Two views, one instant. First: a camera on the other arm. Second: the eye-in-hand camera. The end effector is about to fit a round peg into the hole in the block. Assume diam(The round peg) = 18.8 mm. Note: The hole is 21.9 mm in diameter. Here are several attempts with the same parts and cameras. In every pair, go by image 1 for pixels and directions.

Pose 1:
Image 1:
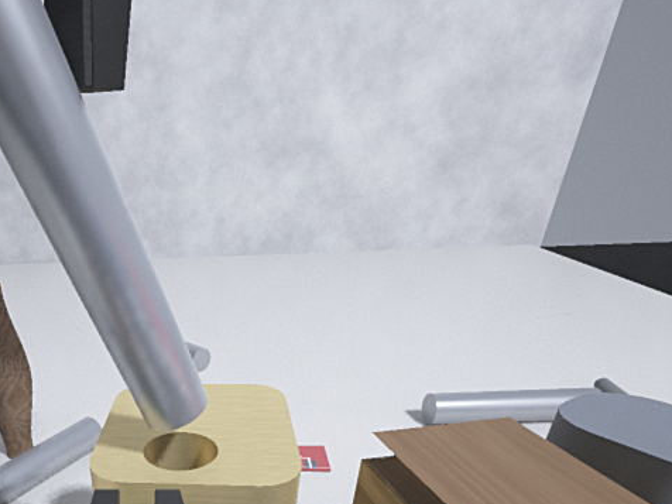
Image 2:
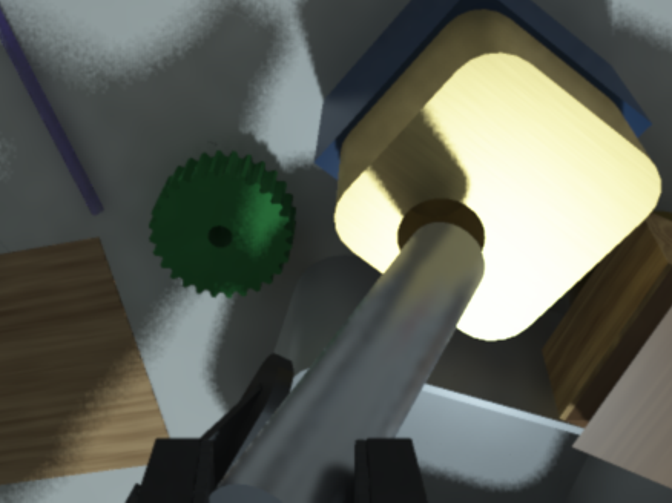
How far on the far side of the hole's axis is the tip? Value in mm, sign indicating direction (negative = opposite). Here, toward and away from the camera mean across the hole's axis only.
2
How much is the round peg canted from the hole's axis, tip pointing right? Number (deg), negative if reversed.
20
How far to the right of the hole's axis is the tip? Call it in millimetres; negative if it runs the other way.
-1
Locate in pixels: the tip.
(176, 409)
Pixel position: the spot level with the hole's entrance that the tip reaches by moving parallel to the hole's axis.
(177, 447)
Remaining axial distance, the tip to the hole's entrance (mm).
13 mm

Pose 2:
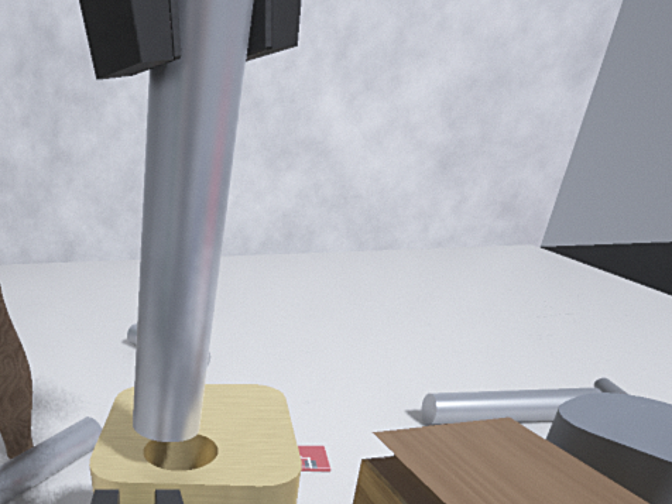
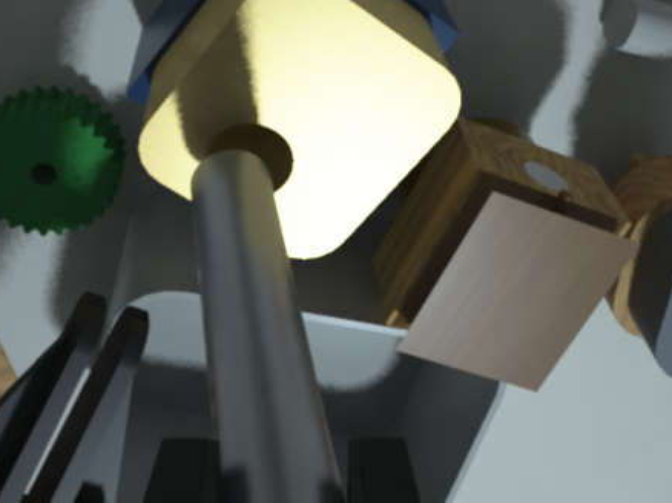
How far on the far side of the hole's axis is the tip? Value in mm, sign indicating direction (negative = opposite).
-2
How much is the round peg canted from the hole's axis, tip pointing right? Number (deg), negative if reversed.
-6
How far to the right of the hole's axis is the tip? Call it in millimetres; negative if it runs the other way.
-4
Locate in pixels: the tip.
(165, 425)
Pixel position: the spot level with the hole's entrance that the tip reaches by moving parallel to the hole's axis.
(167, 454)
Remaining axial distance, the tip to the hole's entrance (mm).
9 mm

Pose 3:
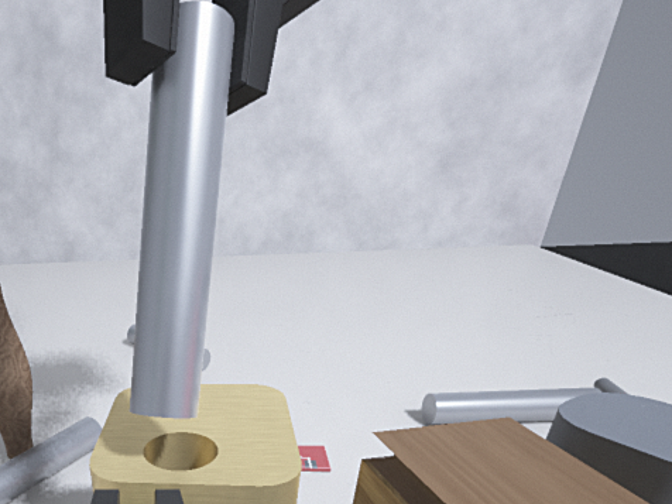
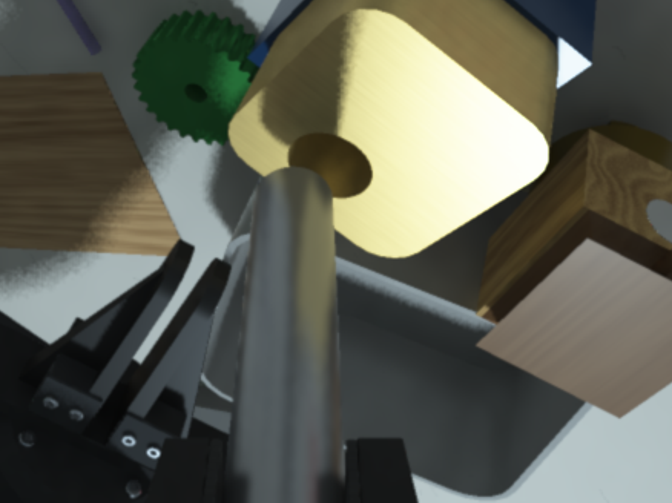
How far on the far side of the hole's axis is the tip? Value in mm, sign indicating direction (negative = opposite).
-3
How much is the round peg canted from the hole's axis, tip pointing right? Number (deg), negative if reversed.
-7
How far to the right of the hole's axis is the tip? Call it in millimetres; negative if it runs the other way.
-4
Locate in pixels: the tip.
(163, 413)
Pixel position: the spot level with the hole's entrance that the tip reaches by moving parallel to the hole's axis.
(165, 455)
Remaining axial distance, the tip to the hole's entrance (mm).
13 mm

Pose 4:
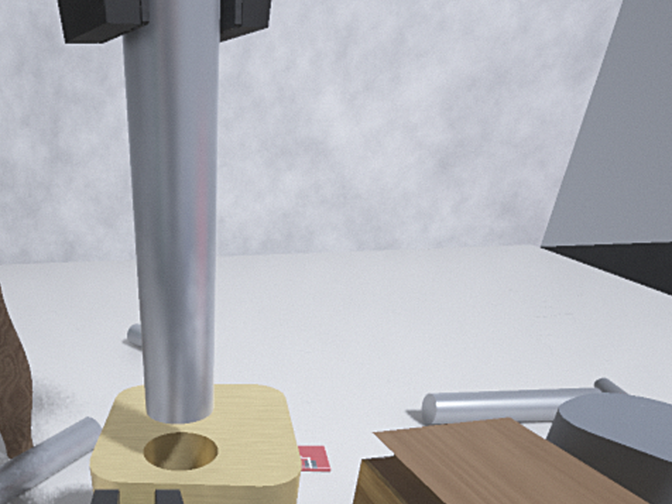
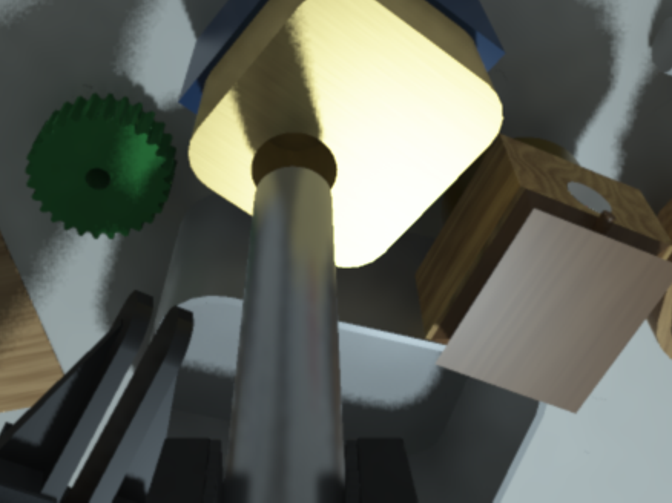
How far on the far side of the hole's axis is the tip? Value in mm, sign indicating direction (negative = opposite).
0
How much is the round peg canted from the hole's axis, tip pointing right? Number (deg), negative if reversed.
0
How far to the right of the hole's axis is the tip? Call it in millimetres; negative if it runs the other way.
0
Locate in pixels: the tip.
(179, 408)
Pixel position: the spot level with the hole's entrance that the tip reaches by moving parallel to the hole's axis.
(180, 450)
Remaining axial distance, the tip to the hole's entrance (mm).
14 mm
